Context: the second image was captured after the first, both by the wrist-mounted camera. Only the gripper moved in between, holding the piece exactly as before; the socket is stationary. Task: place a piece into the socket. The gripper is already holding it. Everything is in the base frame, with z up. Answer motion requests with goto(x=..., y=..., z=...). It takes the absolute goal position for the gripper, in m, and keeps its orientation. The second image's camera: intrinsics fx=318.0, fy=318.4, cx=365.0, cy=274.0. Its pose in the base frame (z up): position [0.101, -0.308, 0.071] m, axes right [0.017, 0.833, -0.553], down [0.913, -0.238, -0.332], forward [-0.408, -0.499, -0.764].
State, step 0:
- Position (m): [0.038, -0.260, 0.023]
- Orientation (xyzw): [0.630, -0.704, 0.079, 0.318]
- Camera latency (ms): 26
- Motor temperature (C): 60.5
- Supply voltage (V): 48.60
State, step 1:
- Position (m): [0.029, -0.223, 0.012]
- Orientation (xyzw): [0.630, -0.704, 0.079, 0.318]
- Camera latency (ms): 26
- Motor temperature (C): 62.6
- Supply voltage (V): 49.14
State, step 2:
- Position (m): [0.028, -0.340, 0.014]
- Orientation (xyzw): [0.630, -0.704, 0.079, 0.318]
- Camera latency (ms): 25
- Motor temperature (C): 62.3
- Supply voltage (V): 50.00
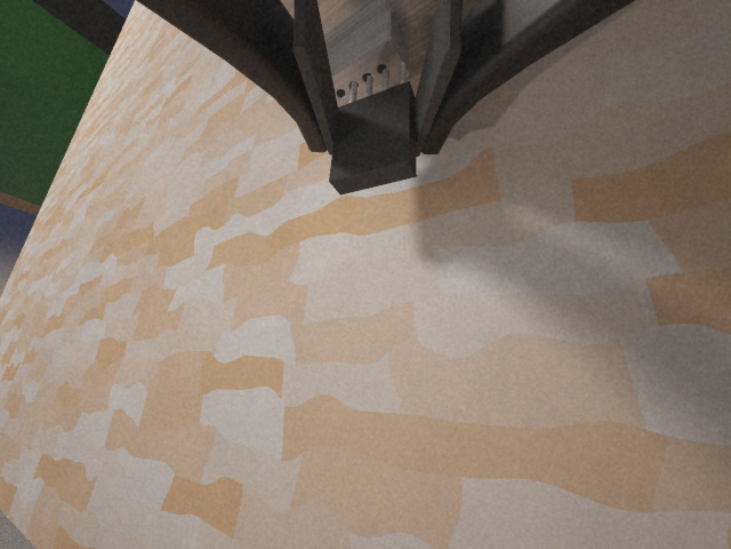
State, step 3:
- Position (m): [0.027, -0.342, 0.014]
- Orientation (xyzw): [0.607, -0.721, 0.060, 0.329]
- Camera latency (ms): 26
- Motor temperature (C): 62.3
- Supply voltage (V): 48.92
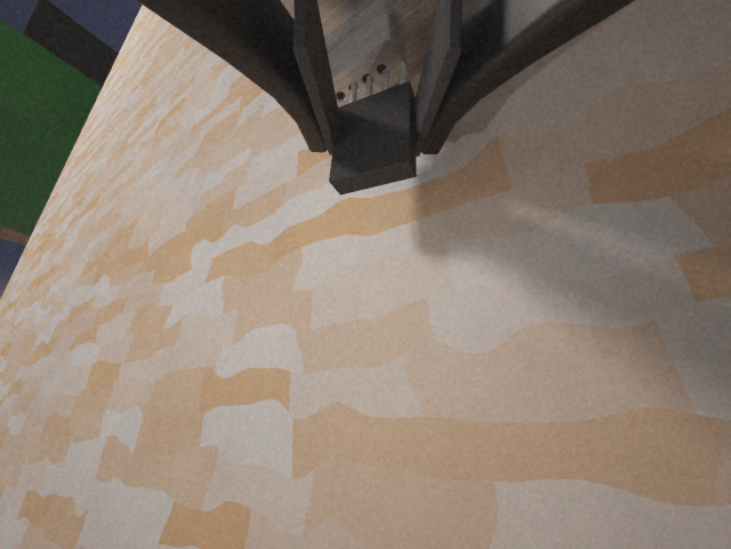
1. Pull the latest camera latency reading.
26 ms
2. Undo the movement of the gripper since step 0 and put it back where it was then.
goto(x=0.038, y=-0.260, z=0.023)
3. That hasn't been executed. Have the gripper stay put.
goto(x=0.027, y=-0.342, z=0.014)
